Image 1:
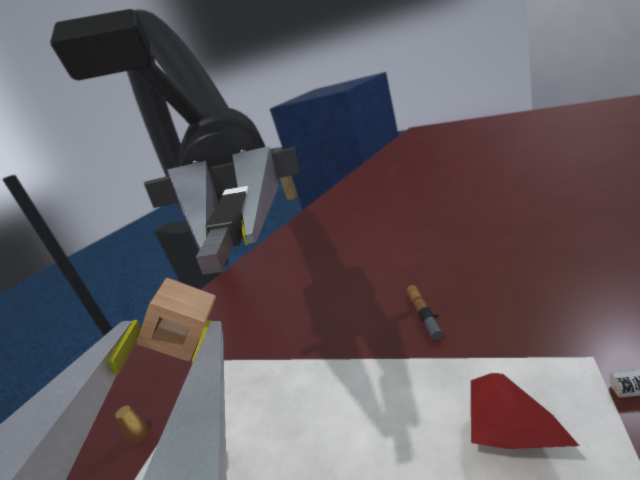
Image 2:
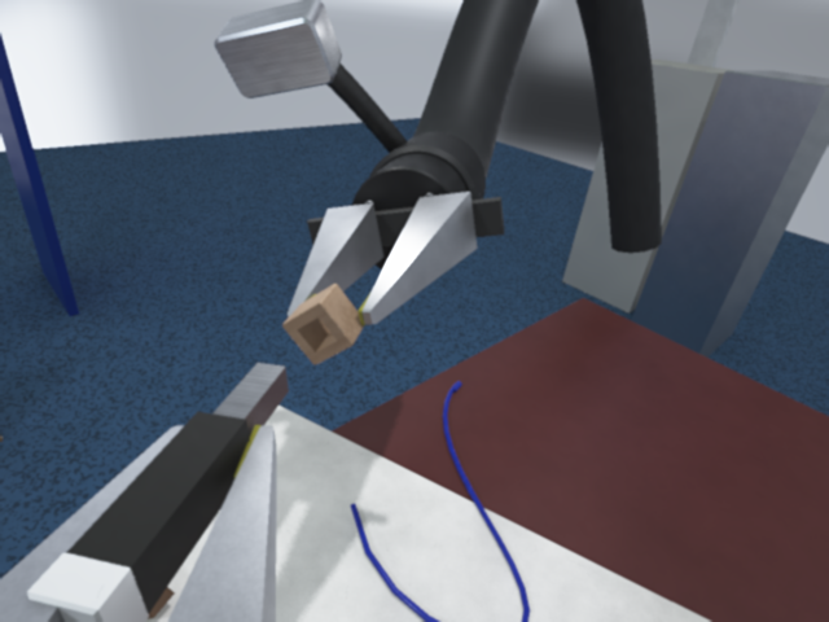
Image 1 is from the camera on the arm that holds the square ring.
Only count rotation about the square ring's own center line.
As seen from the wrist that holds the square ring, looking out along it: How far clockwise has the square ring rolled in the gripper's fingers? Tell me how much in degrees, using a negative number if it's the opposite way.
+25

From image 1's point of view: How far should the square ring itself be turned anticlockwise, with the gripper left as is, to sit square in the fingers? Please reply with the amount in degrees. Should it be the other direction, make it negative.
+25

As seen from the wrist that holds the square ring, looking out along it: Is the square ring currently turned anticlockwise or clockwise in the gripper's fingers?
Clockwise

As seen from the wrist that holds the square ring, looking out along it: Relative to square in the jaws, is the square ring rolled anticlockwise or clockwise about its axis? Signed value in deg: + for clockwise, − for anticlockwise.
+25
